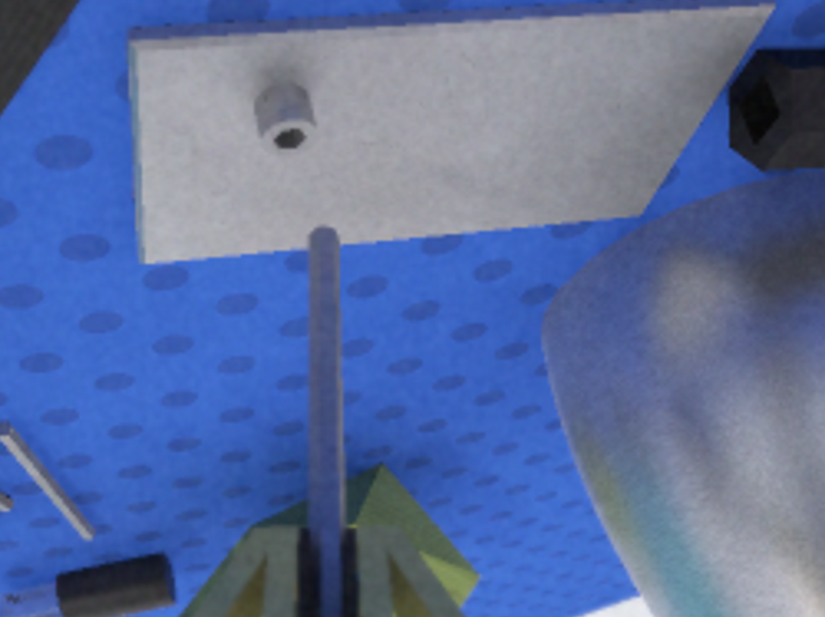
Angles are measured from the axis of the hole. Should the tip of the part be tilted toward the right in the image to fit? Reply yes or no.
no
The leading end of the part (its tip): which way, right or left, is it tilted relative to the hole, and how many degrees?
Right, 8°
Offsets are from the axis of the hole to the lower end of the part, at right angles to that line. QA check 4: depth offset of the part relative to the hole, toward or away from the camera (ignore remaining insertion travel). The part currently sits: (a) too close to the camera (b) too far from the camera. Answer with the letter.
b
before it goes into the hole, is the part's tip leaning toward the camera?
no
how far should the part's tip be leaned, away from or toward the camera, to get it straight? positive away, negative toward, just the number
-17°
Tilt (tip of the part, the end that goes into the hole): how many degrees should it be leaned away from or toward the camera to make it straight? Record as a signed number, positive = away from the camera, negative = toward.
-17°
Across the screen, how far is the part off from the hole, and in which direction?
1.4 mm to the right
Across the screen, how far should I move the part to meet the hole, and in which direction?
1.4 mm to the left
